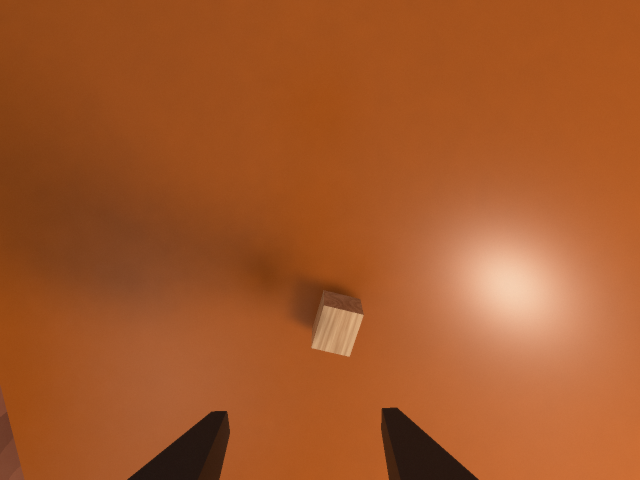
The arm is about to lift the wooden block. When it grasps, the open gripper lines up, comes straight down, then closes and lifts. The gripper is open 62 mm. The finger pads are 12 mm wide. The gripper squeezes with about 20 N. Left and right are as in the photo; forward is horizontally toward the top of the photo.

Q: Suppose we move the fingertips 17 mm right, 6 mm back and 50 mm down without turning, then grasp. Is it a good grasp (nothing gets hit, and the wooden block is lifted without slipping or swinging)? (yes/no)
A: no

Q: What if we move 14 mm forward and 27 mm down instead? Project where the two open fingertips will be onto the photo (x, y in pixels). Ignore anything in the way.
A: [240, 352] and [373, 349]

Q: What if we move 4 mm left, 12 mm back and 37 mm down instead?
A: [239, 383] and [361, 380]

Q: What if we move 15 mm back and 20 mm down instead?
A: [241, 413] and [373, 410]

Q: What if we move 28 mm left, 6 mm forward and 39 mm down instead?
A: [190, 351] and [314, 349]
